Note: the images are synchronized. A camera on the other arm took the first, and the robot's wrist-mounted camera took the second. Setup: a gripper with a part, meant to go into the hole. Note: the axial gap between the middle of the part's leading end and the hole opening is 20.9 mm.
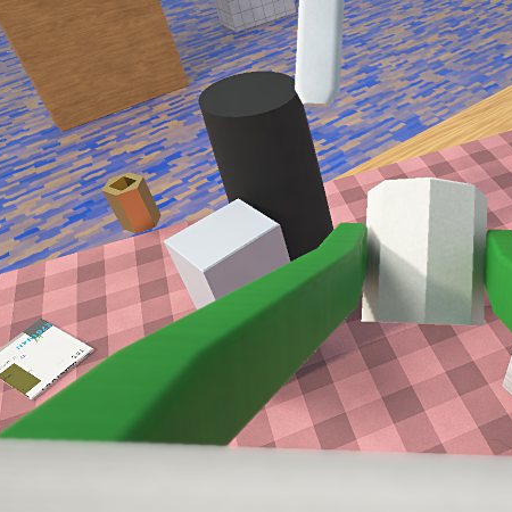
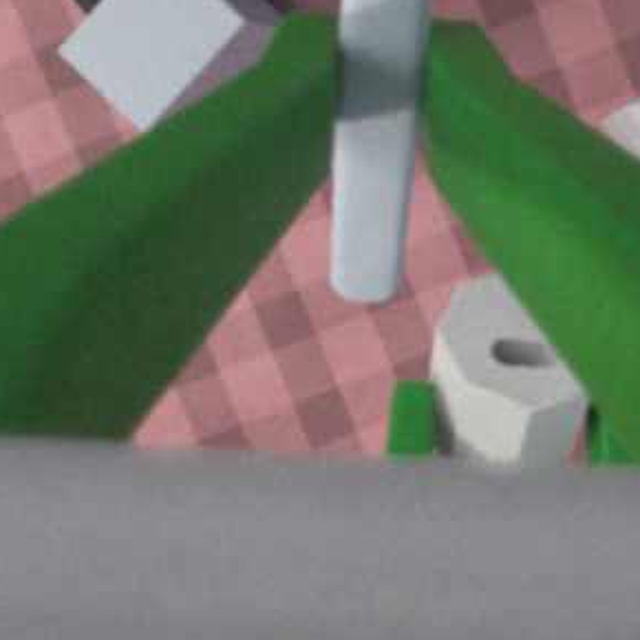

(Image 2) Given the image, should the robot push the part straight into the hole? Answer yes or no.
No. Swing the part's back end 4° farther from the camera, pivoting on its leading end. Move the part 30.6 mm right and 8.9 mm farther from the camera. Then push it straight in.
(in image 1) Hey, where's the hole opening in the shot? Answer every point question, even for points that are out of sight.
(429, 189)
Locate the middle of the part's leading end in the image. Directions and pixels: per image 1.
(316, 105)
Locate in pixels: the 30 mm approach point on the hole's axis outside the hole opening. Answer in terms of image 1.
(433, 85)
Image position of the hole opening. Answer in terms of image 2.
(525, 352)
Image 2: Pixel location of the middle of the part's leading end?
(365, 295)
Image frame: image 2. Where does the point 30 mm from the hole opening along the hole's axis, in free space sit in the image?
(550, 252)
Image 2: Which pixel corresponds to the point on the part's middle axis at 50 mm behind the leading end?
(379, 99)
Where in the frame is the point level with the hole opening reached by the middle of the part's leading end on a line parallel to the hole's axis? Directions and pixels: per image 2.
(361, 362)
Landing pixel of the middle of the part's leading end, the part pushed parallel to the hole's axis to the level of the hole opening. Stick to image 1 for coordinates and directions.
(312, 180)
